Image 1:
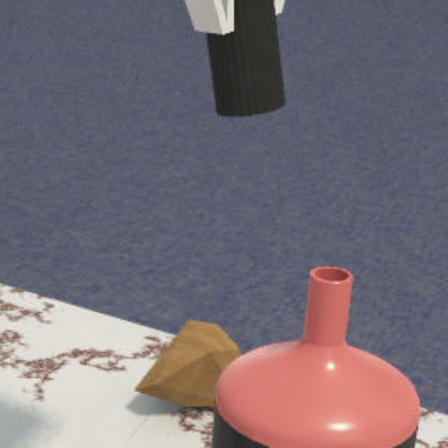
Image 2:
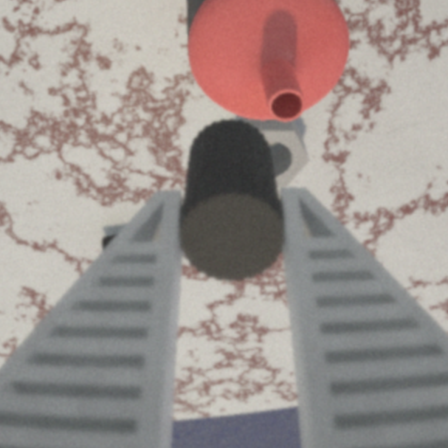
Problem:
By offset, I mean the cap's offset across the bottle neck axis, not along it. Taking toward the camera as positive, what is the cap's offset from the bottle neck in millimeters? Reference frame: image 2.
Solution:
20 mm
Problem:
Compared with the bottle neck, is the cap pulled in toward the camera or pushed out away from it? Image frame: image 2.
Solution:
Pulled in
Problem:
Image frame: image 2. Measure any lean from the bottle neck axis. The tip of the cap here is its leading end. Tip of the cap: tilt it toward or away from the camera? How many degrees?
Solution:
Toward, 12°
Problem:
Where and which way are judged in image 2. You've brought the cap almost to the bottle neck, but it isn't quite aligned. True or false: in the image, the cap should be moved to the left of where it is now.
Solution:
False
